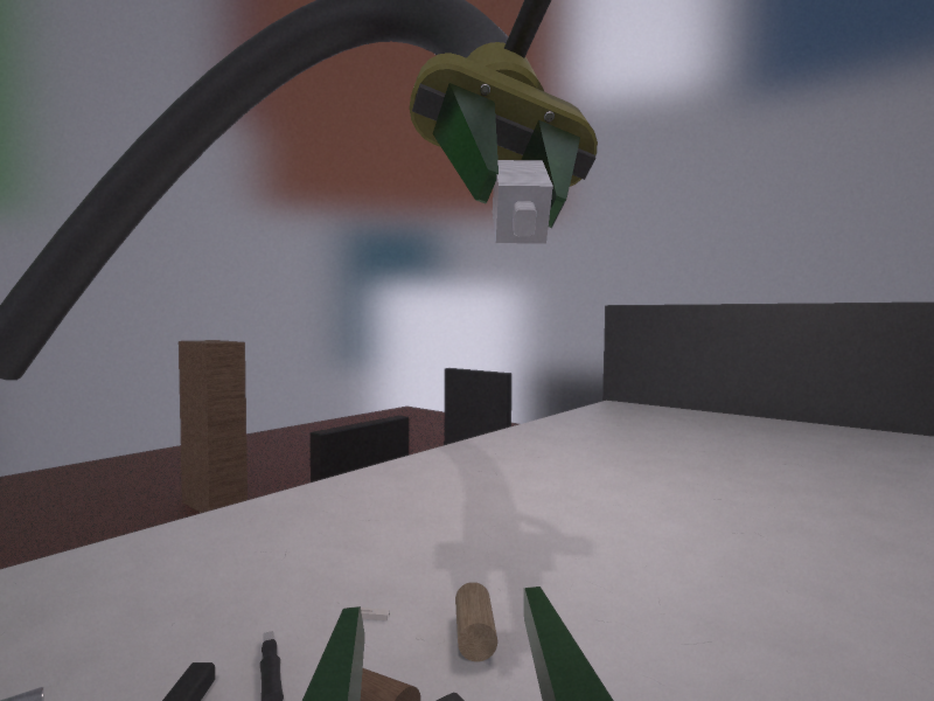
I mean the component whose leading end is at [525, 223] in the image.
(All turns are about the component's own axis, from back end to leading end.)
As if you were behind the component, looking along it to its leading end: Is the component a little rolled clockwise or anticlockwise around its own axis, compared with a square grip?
Clockwise

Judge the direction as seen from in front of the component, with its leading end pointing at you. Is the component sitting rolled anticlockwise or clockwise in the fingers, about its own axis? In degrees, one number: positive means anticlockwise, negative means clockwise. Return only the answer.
+20.0

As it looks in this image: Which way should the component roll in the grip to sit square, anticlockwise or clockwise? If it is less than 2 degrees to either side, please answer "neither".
Clockwise
